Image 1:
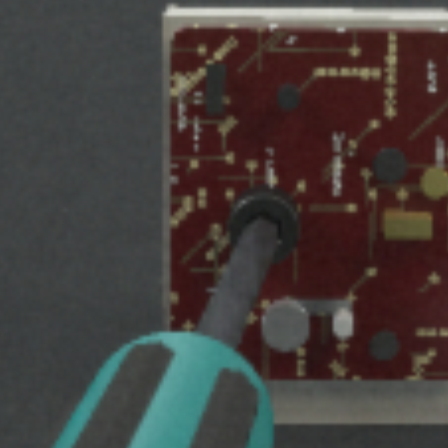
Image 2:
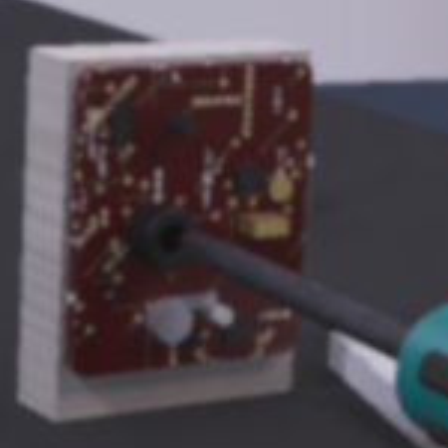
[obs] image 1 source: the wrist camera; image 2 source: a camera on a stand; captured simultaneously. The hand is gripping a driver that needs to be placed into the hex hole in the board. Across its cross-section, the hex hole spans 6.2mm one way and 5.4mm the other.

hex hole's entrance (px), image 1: (263, 230)
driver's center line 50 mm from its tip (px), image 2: (333, 311)
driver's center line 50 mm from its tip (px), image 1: (220, 329)
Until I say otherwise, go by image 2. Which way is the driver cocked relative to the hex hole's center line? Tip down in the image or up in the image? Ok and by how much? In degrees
up, 2 degrees
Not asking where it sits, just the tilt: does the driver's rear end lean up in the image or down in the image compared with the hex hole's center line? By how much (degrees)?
down, 2 degrees
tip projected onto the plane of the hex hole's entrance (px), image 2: (173, 235)
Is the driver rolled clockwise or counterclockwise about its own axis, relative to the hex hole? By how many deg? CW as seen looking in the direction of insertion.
counterclockwise, 4 degrees
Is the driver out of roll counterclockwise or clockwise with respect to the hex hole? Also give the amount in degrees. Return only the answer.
counterclockwise, 4 degrees
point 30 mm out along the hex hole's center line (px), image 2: (265, 276)
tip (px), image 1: (261, 235)
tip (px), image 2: (192, 243)
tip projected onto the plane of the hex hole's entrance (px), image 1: (262, 225)
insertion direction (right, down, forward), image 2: [-0.52, -0.22, 0.83]
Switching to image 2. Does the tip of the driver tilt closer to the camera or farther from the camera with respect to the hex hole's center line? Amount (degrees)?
farther, 4 degrees
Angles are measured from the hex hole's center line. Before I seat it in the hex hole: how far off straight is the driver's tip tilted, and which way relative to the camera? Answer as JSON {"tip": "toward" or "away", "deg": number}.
{"tip": "away", "deg": 4}
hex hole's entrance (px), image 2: (173, 240)
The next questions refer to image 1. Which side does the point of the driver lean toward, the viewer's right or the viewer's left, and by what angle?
The viewer's right, 5°
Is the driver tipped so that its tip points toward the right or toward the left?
Its tip points toward the right.
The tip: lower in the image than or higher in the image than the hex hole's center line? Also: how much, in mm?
higher, 0.8 mm
